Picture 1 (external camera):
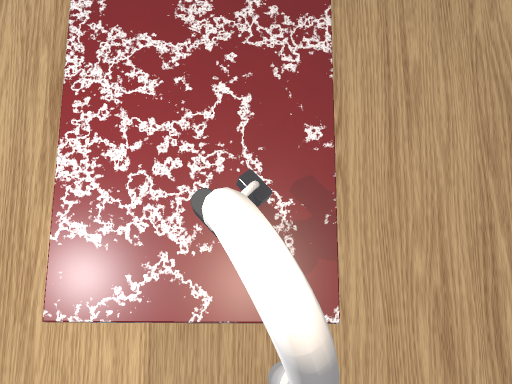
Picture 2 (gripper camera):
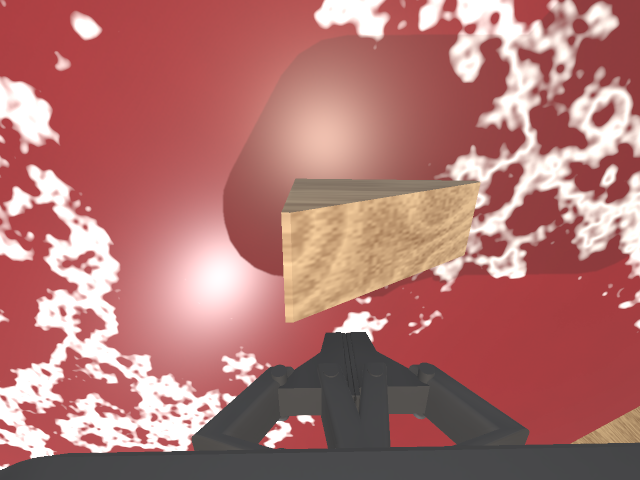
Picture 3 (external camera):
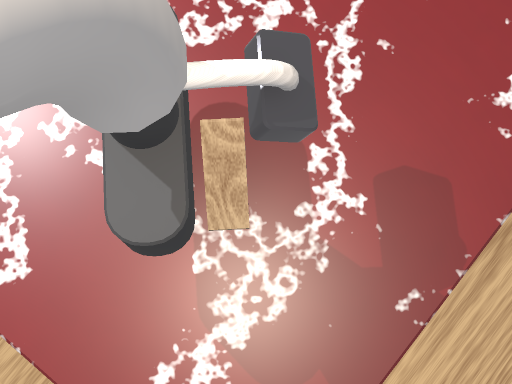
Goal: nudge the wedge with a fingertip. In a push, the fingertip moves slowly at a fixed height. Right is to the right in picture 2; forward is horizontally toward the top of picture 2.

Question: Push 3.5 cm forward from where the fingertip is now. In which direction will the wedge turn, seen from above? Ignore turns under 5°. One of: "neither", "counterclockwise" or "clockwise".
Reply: clockwise
